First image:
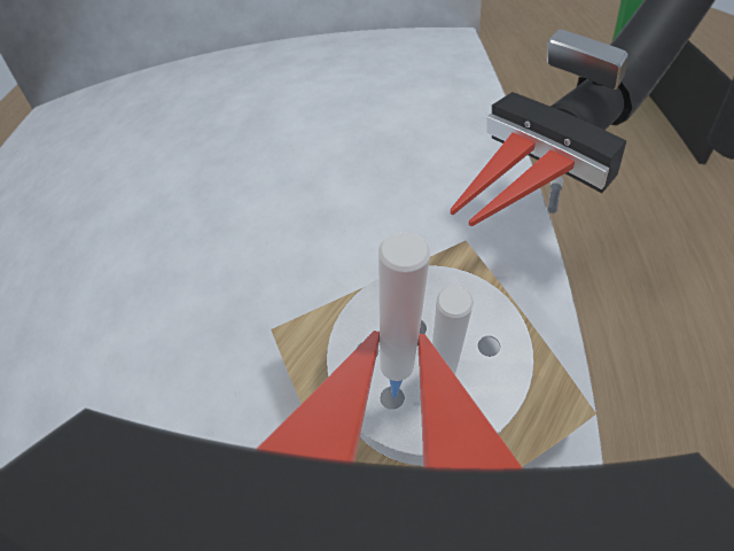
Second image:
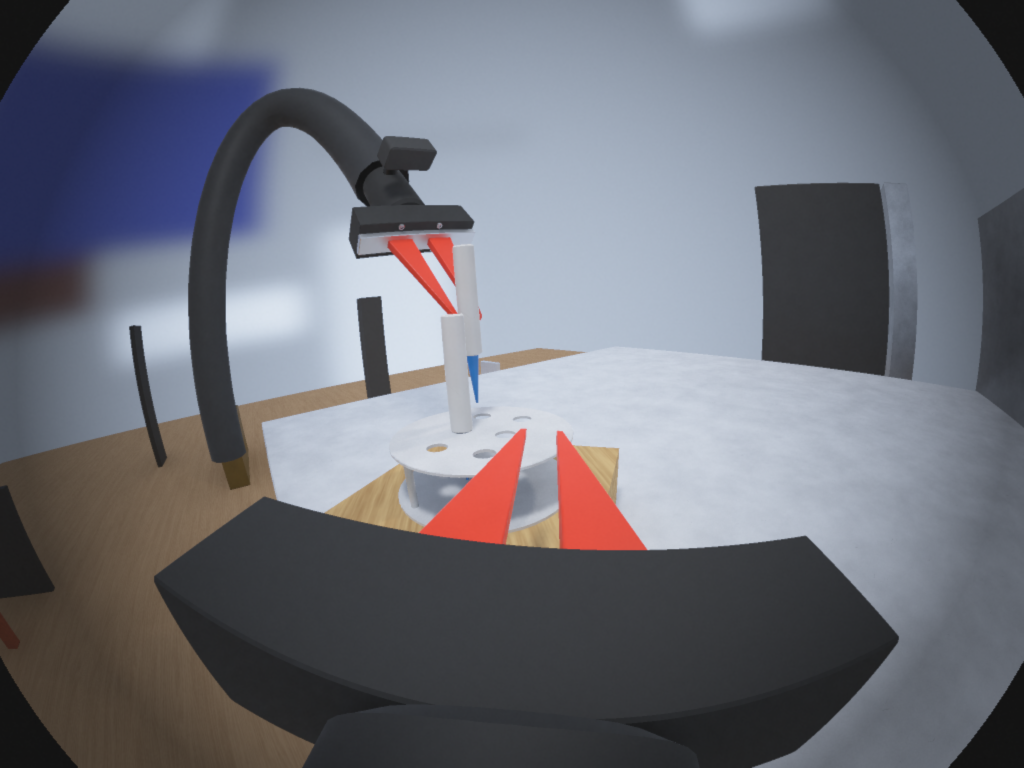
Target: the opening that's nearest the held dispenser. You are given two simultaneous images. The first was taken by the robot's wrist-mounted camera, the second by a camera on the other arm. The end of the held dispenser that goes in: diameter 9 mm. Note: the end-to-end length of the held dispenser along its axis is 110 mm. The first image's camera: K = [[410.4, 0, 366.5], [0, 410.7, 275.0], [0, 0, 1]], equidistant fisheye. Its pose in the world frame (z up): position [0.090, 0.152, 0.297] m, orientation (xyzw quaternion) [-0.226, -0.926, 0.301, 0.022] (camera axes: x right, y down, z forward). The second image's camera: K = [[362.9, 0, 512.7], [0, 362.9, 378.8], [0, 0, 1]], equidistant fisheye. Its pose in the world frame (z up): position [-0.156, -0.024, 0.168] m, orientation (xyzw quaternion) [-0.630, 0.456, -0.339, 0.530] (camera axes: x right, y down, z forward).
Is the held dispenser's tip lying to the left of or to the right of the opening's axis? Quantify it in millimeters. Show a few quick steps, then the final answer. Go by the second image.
Lower end at [477, 402], opening at [482, 416]
Gap along the axis ≈ 10.0 mm
Pushed straight in, it lands at [478, 416]
Its miss has a component of 3.9 px to the left
Scale that way ≈ 1.38 px/mm
Offset = 3.9 / 1.38 = 2.8 mm
Answer: 2.8 mm left
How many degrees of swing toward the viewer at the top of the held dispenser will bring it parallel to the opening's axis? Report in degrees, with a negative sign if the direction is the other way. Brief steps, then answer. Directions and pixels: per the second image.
If it were straight, the held dispenser would be seen about 75° from end-on
It's seen about 70° from end-on
Its top leans 75 - 70 = 5° toward the viewer, so its lower end points away from the viewer
Answer: -5
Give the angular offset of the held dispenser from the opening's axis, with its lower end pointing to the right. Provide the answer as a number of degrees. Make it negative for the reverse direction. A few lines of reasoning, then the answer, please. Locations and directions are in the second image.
Lower end at [477, 402]
50 mm back along its center line: [470, 333]
If it were straight, that would be at [471, 333]
The difference has a component of 1.4 px to the left
At about 1.46 px/mm, that's 1.4 / 1.46 = 1.0 mm
Its top leans asin(1.0 / 50) = 1° that way, so its lower end points to the right
Answer: 1
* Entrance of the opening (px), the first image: [392, 397]
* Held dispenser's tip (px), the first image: [394, 396]
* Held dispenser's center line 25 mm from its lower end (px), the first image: [396, 376]
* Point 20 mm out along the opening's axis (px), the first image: [390, 385]
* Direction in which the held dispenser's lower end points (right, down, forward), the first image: [0.03, 0.61, 0.79]
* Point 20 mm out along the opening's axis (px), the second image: [480, 389]
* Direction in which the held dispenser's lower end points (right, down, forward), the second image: [0.07, 0.96, 0.29]
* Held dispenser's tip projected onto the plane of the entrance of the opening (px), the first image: [395, 402]
